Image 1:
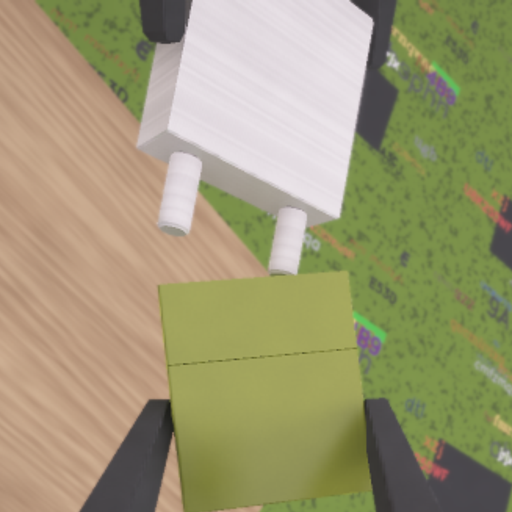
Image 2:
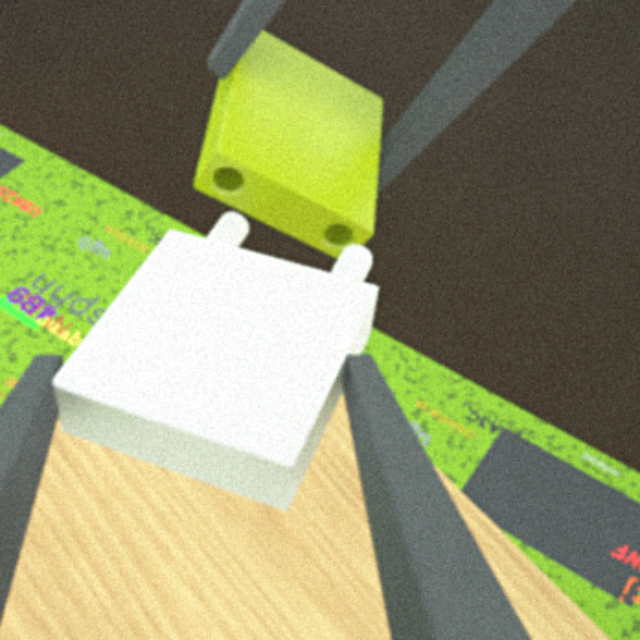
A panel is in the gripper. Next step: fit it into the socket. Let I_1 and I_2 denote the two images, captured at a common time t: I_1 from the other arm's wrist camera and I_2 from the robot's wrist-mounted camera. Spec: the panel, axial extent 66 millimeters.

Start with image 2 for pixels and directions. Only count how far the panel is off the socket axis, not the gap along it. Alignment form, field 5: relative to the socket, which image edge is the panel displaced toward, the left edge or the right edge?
Right edge
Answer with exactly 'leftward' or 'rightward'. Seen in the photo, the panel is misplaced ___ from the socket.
rightward
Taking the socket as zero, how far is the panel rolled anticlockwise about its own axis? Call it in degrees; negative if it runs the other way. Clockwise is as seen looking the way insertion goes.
29
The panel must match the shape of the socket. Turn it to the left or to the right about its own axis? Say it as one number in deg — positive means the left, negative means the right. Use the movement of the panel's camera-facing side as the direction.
-29
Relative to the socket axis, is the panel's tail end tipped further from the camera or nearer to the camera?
Nearer
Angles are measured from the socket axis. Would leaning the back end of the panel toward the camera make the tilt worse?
Yes
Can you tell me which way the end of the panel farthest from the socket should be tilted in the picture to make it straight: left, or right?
Right
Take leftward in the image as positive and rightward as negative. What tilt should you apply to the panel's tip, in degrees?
15°
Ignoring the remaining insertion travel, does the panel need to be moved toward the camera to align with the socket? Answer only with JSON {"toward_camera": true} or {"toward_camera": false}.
{"toward_camera": true}
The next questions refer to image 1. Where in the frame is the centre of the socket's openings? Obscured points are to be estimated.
(251, 285)
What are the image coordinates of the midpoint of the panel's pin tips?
(230, 255)
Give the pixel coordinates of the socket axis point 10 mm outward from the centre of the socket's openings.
(246, 240)
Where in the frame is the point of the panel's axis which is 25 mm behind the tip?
(250, 147)
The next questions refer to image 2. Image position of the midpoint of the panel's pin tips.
(295, 239)
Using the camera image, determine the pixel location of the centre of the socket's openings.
(284, 209)
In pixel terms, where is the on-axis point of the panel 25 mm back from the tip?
(253, 307)
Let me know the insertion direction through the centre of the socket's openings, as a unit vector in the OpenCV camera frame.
[0.15, -0.83, 0.54]
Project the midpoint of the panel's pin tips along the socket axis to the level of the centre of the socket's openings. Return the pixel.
(298, 217)
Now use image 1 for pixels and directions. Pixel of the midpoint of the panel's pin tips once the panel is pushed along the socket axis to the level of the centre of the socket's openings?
(234, 286)
